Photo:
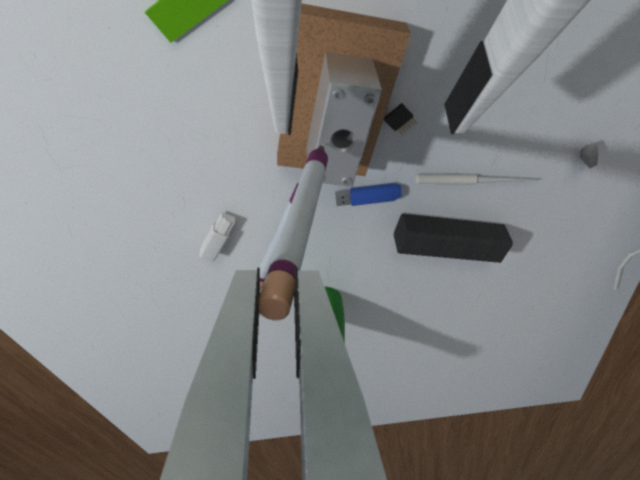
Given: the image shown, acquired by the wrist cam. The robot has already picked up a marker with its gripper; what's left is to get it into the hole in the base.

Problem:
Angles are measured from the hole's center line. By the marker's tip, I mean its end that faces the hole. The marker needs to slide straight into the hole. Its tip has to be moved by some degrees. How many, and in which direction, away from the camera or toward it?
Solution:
14 degrees, toward the camera.
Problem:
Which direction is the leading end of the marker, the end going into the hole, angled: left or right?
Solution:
right
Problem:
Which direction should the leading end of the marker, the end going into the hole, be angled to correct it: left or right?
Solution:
left
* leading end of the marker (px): (322, 144)
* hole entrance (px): (343, 140)
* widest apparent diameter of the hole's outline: 22 px
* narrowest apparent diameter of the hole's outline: 19 px
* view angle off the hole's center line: 34 degrees
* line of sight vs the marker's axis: 21 degrees
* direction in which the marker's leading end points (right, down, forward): [0.11, -0.54, 0.83]
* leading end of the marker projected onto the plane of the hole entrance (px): (322, 142)
